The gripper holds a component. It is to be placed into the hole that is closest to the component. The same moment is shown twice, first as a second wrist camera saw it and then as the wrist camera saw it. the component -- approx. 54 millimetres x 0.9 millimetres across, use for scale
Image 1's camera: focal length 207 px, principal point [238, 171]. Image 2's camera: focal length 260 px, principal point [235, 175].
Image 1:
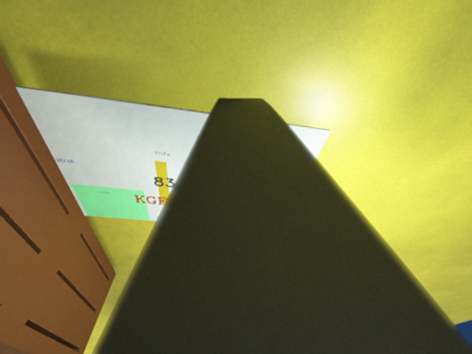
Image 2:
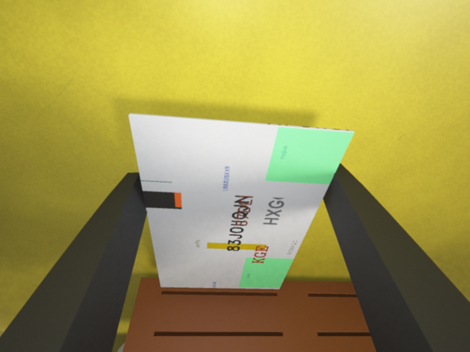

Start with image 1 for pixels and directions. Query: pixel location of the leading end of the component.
[58, 166]

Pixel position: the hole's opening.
[38, 164]

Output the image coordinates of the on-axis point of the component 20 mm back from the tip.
[120, 172]

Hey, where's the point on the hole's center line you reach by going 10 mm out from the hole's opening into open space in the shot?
[70, 167]

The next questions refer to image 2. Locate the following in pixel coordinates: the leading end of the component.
[221, 287]

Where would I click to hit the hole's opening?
[220, 293]

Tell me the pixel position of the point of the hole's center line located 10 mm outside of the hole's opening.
[222, 283]

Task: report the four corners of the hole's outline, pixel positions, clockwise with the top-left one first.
[163, 290], [275, 292], [275, 295], [163, 293]

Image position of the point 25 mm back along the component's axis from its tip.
[225, 258]

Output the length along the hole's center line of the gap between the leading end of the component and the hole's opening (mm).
6.4

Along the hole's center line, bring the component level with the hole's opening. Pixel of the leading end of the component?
[220, 293]

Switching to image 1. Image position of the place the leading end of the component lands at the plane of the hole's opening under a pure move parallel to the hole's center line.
[38, 164]

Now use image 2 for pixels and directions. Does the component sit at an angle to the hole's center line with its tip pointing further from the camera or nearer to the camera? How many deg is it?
0 degrees
